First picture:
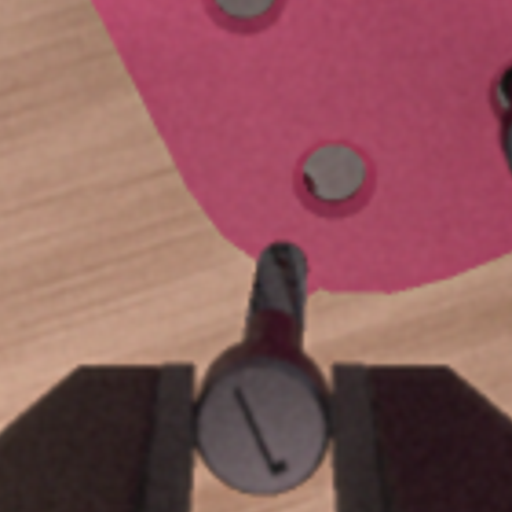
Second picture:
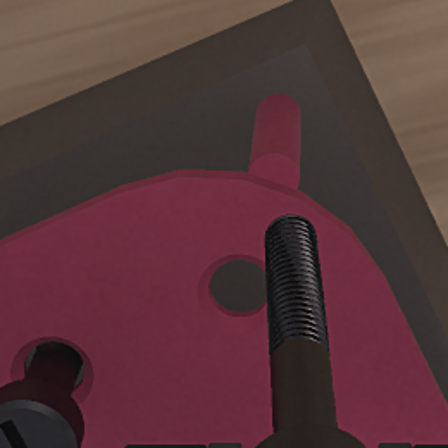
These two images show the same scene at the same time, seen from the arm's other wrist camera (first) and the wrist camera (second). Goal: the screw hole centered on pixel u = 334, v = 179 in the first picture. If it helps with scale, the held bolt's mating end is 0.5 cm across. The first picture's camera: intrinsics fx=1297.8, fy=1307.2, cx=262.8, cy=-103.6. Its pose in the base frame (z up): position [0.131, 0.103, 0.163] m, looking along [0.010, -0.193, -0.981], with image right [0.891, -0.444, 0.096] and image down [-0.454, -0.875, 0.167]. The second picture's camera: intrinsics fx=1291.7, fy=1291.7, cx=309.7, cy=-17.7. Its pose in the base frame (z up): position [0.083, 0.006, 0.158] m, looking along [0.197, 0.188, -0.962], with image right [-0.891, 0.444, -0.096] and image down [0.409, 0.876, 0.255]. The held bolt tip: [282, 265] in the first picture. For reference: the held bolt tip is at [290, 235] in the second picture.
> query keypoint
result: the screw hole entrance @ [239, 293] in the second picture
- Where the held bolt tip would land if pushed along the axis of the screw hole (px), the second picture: [290, 222]
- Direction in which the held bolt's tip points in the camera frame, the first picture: [0.06, -0.04, 1.00]
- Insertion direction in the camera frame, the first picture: [0.00, -0.21, 0.98]

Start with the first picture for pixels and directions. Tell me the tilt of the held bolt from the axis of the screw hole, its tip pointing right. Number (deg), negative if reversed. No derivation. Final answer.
+2

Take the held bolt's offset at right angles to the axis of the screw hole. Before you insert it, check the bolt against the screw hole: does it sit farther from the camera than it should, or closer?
Farther

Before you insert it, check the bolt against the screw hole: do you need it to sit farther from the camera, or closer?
Closer
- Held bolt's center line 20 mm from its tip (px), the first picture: [272, 347]

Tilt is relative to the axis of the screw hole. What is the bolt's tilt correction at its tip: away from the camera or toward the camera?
The tip needs 10° toward the camera.

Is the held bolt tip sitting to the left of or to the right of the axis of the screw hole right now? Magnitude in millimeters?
5.5 mm left
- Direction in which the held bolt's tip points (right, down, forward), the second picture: [-0.06, -0.38, 0.92]
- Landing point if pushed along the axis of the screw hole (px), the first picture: [282, 250]
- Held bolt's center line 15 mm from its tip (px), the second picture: [298, 338]
